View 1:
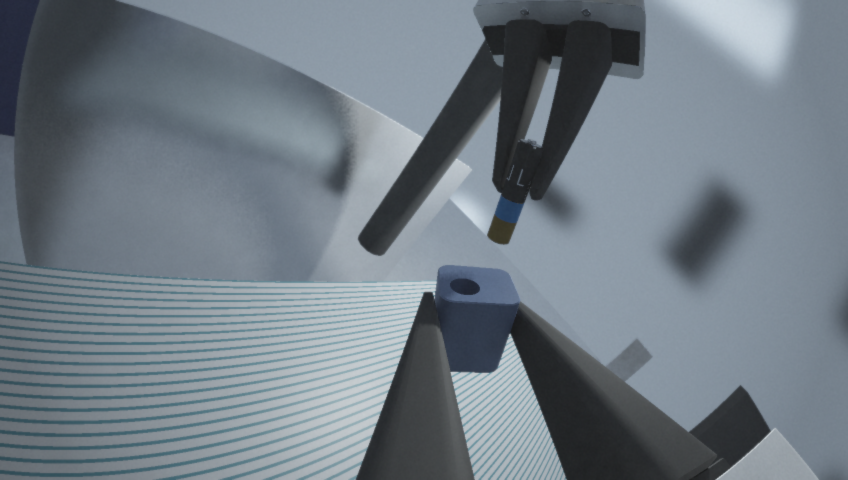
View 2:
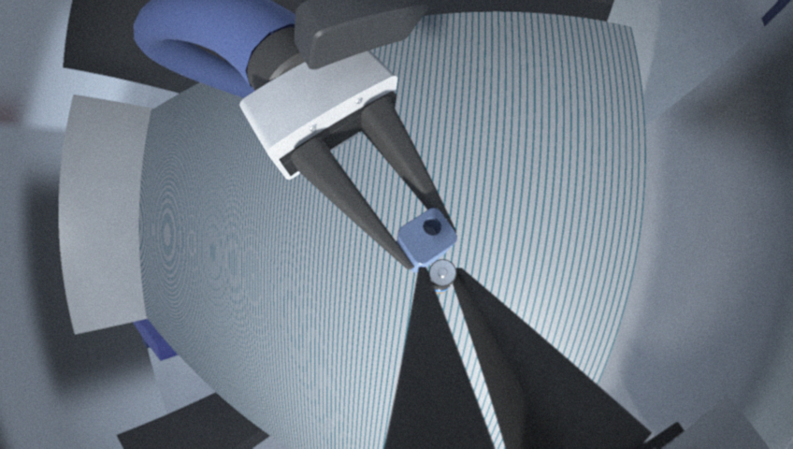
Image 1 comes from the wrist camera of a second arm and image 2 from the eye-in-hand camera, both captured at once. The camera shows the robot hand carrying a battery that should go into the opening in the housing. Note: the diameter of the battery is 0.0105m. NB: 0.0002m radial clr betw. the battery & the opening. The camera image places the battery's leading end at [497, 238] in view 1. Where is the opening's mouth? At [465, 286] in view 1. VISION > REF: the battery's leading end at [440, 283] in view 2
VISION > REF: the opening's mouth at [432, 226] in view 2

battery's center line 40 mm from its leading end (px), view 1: [528, 152]
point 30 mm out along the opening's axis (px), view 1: [478, 206]
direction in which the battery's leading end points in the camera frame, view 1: [-0.21, 0.84, 0.49]
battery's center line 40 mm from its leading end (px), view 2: [442, 273]
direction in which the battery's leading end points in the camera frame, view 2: [0.13, 0.29, 0.95]
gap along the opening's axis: 7.3 mm
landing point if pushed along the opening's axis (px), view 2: [437, 284]
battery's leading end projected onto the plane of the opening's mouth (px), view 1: [494, 253]
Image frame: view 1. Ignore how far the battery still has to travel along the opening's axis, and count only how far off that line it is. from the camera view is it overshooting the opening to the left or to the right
to the right
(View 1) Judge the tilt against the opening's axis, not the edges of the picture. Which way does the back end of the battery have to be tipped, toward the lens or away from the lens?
Away from the lens
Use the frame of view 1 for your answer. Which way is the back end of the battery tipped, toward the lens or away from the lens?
Toward the lens
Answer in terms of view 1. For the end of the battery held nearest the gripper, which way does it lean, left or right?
right
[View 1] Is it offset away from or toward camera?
Away
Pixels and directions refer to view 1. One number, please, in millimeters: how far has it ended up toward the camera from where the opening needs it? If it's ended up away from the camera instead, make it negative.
-32.1 mm
